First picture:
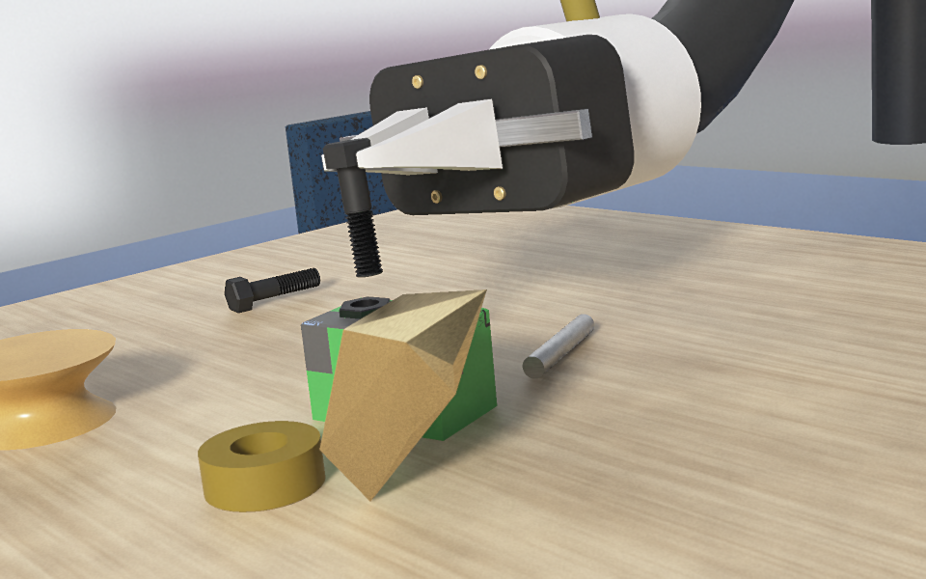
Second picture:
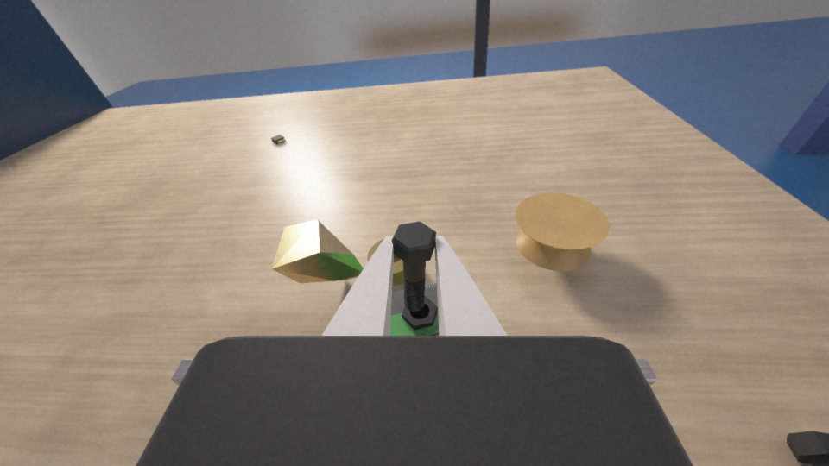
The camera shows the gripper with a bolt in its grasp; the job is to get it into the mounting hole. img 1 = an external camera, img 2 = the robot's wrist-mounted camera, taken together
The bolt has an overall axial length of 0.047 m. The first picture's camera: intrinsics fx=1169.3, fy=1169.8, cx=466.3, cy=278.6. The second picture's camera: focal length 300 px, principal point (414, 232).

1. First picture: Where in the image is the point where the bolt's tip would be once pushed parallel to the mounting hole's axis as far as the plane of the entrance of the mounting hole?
(372, 302)
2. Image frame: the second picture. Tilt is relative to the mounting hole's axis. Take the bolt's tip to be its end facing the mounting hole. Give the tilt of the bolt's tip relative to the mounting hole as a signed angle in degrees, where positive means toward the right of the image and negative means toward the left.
-5°
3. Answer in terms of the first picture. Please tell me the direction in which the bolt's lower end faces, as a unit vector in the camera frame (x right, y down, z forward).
[0.16, 0.97, 0.18]
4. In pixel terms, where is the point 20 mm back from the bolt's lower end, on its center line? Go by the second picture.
(414, 277)
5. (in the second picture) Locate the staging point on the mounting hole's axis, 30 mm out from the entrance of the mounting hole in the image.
(414, 274)
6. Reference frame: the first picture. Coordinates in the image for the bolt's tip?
(369, 274)
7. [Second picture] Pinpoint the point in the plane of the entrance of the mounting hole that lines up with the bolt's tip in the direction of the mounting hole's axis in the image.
(416, 314)
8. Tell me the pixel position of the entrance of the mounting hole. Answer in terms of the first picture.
(364, 303)
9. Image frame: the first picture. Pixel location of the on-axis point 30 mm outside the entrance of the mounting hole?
(355, 220)
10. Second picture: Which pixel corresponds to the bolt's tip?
(414, 303)
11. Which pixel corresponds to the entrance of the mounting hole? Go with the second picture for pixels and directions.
(419, 310)
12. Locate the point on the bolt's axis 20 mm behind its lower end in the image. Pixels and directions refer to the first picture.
(359, 218)
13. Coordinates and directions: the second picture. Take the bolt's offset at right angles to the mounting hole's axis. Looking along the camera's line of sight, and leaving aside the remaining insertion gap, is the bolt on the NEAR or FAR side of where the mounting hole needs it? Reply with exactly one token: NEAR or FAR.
NEAR
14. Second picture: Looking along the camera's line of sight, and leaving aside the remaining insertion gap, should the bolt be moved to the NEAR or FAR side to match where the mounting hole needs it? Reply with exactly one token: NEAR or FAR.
FAR
